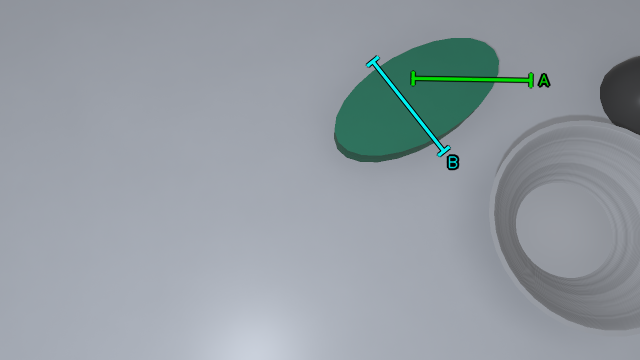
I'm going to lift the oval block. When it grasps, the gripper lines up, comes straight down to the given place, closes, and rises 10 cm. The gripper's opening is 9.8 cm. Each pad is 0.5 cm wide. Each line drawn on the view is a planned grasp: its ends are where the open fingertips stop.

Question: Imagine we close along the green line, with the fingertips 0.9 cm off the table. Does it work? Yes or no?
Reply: No
